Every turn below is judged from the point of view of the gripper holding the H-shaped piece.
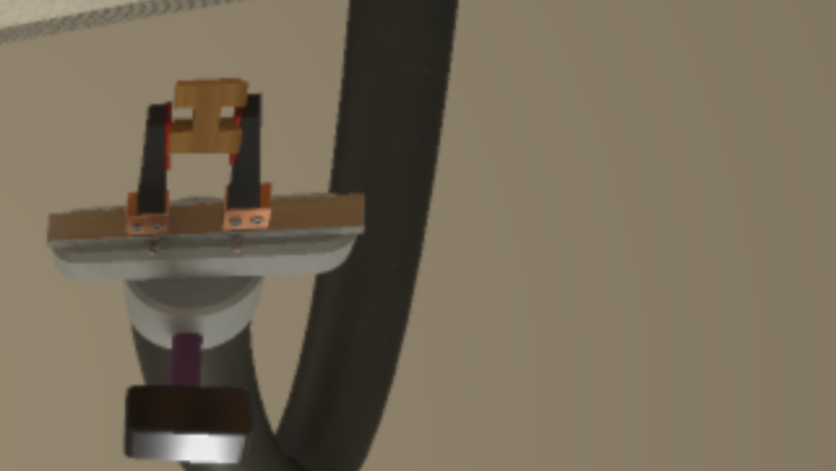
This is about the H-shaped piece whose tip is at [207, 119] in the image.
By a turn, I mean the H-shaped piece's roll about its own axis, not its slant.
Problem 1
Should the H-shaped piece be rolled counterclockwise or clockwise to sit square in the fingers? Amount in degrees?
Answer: clockwise, 4°
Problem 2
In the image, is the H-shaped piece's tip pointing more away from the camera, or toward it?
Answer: toward
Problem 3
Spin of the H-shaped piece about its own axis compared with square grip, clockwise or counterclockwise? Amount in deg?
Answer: counterclockwise, 4°
